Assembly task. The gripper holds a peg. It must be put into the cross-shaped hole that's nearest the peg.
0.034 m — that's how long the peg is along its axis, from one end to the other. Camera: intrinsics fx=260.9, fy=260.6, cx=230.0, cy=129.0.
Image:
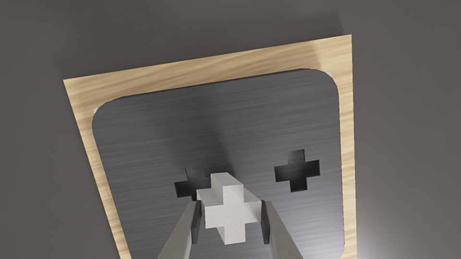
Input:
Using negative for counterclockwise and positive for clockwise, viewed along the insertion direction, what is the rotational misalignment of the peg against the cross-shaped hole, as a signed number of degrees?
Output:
+9°

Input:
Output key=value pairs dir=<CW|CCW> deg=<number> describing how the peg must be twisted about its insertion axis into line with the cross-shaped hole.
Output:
dir=CCW deg=9

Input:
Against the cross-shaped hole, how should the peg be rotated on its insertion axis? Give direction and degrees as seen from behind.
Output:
Anticlockwise 9°

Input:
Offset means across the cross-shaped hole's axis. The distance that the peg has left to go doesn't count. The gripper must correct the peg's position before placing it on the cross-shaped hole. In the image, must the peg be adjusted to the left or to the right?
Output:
To the left

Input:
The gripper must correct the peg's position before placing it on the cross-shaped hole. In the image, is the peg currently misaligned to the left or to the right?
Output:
To the right

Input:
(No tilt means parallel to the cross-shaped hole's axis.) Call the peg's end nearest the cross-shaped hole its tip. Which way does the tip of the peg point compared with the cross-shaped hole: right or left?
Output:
Left

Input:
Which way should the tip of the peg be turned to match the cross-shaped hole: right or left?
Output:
Right

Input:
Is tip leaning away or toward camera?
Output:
away
